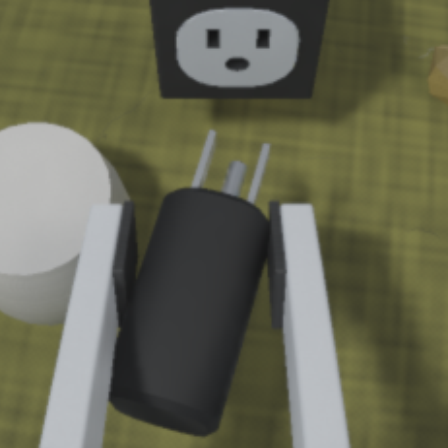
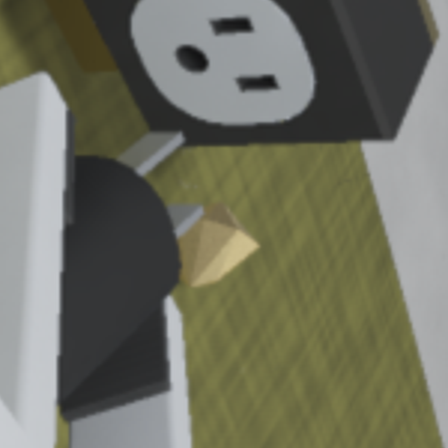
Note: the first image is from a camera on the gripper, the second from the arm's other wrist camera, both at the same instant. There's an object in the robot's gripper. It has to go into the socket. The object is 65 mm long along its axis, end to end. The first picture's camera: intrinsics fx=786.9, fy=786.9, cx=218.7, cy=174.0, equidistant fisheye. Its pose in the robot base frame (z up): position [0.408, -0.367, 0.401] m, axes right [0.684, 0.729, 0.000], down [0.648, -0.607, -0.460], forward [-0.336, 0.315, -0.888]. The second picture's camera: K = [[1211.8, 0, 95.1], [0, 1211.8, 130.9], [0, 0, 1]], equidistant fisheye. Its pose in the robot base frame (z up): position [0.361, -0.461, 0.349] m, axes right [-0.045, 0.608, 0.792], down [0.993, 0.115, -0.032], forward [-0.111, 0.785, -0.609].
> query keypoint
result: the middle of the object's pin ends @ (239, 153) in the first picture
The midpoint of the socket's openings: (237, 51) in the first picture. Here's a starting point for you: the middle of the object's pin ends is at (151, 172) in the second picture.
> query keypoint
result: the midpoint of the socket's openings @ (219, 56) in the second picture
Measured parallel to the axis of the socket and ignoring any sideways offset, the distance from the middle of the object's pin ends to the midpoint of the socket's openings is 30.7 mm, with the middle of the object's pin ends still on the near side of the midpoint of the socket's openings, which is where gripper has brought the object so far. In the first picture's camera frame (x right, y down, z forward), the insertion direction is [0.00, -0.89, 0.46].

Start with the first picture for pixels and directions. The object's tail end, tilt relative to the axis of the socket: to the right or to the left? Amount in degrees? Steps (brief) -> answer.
Leading end at (239, 153)
50 mm back along its center line: (178, 352)
If it were straight, that would be at (241, 360)
The difference has a component of 63.2 px to the left
At about 4.7 px/mm, that's 63.2 / 4.7 = 13.4 mm
Its tail end leans asin(13.4 / 50) = 16° that way, so its leading end points to the right
Answer: left, 16°

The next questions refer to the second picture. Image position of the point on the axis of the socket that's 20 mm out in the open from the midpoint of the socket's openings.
(173, 129)

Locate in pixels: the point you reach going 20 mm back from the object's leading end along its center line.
(81, 231)

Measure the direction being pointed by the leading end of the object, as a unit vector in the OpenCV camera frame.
[0.55, -0.42, 0.72]

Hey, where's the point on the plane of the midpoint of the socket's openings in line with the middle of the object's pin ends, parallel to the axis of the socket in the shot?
(223, 56)

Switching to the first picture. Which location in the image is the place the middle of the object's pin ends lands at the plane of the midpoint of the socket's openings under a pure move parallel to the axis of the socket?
(237, 49)
